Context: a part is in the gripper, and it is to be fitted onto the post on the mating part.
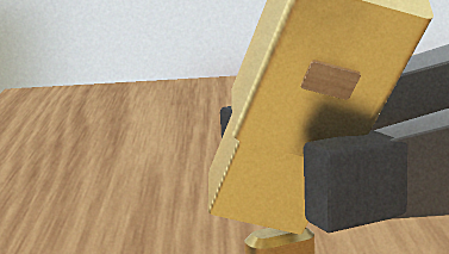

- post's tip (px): (279, 230)
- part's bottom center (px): (254, 202)
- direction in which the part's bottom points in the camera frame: [-0.29, 0.70, 0.65]
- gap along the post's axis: 7 mm
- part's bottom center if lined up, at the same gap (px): (278, 203)
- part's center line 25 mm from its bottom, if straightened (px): (250, 95)
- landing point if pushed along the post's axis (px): (256, 228)
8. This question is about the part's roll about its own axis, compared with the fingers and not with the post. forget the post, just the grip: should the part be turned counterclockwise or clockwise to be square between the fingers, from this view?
counterclockwise
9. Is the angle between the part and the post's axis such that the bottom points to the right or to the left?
left
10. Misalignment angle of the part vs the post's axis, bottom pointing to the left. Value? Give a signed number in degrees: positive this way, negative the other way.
+21
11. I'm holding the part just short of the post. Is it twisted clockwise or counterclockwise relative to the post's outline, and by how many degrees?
Clockwise, 22 degrees.
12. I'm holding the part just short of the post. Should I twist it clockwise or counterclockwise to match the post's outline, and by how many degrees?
Counterclockwise, 22 degrees.
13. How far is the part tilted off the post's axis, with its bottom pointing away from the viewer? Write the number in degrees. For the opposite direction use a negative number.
+25
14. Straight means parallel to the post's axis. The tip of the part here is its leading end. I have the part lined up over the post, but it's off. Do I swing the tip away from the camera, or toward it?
Toward the camera.
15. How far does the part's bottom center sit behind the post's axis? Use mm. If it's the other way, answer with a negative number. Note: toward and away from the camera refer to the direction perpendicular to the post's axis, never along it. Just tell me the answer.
+2
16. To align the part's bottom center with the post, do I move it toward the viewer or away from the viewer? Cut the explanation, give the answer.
toward
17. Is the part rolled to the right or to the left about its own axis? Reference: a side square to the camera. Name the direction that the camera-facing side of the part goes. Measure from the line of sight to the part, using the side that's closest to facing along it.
right
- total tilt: 32°
